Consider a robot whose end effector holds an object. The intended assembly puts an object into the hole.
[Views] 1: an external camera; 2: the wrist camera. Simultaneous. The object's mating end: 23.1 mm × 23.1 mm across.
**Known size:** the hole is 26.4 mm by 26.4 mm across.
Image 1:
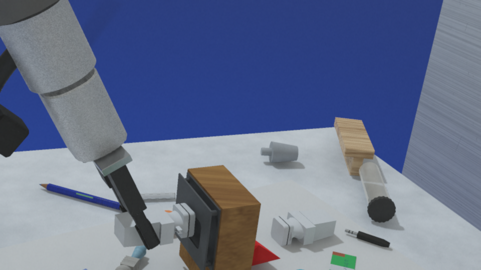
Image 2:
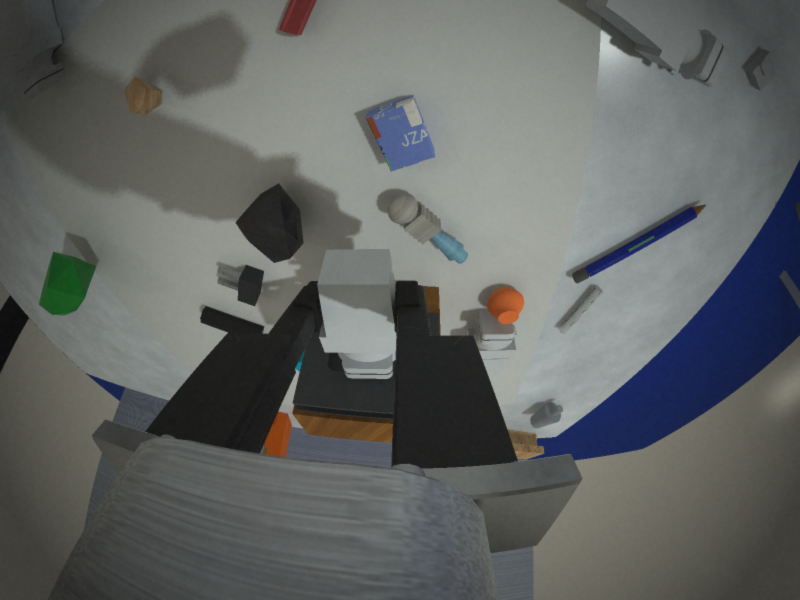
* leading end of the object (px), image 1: (189, 219)
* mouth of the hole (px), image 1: (194, 229)
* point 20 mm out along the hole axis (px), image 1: (172, 233)
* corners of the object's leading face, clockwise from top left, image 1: (184, 202), (195, 213), (193, 236), (183, 224)
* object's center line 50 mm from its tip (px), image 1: (134, 228)
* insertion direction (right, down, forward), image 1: [0.89, -0.08, 0.45]
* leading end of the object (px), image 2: (370, 359)
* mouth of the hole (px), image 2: (355, 349)
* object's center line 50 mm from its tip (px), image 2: (358, 291)
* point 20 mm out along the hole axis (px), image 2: (351, 327)
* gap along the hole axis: 1.5 mm
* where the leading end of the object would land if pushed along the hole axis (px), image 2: (370, 360)
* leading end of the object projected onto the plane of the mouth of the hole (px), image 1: (190, 219)
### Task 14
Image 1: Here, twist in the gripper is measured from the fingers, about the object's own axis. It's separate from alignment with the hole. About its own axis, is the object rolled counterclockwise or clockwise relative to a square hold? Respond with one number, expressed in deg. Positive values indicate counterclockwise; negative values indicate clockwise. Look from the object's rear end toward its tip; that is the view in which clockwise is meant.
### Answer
0
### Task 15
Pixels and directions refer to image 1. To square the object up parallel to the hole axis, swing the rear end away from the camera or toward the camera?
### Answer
away
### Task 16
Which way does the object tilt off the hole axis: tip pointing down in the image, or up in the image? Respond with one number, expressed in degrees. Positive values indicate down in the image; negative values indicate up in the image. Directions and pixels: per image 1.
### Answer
-1
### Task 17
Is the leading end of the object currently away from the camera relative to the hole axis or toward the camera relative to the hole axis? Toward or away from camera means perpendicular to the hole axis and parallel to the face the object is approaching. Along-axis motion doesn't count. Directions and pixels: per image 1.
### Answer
away
